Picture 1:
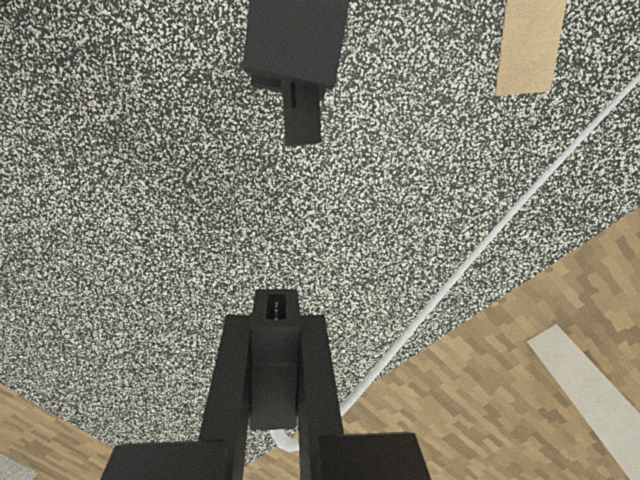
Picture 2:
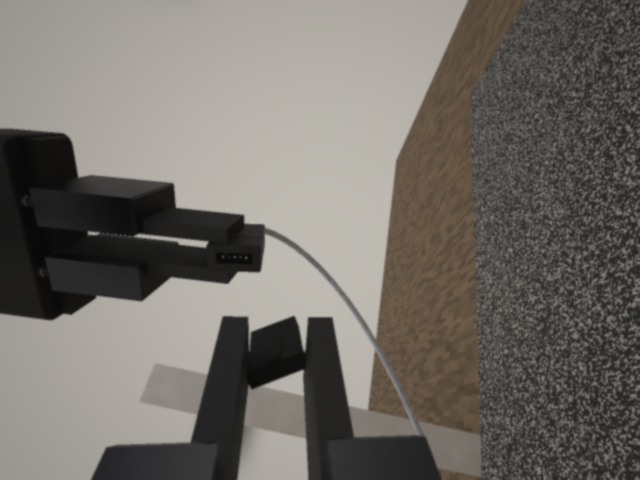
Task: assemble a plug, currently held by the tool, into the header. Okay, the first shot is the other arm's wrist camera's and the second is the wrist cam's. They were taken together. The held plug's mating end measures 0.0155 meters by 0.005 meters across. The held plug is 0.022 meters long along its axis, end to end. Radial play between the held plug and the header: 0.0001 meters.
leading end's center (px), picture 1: (302, 145)
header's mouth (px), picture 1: (276, 305)
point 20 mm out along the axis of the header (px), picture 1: (278, 235)
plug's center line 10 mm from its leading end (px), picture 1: (300, 109)
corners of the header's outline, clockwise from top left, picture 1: (267, 293), (285, 294), (286, 319), (265, 319)
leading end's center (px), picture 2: (275, 329)
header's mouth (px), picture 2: (234, 258)
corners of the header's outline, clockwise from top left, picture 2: (215, 252), (252, 253), (252, 264), (215, 263)
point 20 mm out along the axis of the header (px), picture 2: (227, 279)
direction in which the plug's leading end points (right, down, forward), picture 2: [-0.15, -0.27, 0.95]
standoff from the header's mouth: 43.4 mm
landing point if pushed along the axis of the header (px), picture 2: (277, 272)
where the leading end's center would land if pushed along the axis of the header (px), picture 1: (296, 280)
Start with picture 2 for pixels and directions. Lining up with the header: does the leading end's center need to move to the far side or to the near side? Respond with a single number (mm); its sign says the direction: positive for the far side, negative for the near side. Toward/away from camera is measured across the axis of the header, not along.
-3.2
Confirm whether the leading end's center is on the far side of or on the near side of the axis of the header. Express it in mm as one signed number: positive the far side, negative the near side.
3.2
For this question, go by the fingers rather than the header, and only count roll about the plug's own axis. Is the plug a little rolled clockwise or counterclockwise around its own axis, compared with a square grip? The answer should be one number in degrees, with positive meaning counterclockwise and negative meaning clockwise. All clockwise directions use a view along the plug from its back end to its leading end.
22
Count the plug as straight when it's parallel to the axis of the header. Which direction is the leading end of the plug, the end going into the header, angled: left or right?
left
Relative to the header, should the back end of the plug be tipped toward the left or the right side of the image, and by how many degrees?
Toward the left side, 2 degrees
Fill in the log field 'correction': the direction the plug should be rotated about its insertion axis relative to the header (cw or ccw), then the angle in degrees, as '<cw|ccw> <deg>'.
cw 22
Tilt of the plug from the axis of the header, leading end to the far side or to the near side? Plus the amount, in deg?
6° to the far side
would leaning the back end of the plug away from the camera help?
yes
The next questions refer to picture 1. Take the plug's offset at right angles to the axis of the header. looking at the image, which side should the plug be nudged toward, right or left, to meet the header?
left
